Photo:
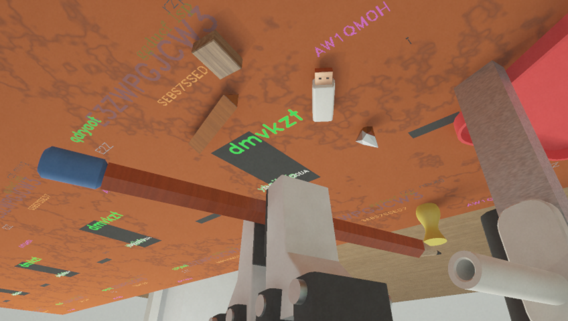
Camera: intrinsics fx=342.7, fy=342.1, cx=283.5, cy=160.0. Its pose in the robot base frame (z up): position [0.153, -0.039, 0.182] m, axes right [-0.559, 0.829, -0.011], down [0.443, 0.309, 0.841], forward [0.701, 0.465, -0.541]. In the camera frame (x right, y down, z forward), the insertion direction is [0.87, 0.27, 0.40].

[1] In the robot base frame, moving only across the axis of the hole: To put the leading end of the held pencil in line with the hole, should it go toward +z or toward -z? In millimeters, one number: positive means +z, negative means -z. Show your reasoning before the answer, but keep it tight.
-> Move toward the bottom of the picture ≈ 4.0 mm, along [0.42, 0.04, 0.91]
Move further from the camera ≈ 0.1 mm, along [0.90, 0.08, -0.42]
z: 4.0 × 0.91 + 0.1 × -0.42 = 3.6 mm
Answer: 3.6
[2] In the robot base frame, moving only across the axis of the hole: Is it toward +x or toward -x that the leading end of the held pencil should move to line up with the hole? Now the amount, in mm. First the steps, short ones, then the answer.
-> Move toward the bottom of the picture ≈ 4.0 mm, along [0.42, 0.04, 0.91]
Move further from the camera ≈ 0.1 mm, along [0.90, 0.08, -0.42]
x: 4.0 × 0.42 + 0.1 × 0.9 = 1.8 mm
Answer: 1.8 mm +x
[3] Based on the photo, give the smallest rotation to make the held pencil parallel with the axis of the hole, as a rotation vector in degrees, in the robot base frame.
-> [0, 0, 0]
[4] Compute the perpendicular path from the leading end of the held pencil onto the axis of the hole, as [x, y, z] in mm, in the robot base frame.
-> [1.7, 0.1, 3.5]
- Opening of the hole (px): (464, 269)
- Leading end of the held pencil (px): (440, 253)
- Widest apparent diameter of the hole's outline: 21 px
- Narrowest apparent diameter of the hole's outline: 18 px
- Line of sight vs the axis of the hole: 36 degrees
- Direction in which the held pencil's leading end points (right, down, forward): [0.87, 0.27, 0.40]
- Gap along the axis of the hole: 14.2 mm
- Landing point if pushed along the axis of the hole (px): (465, 259)
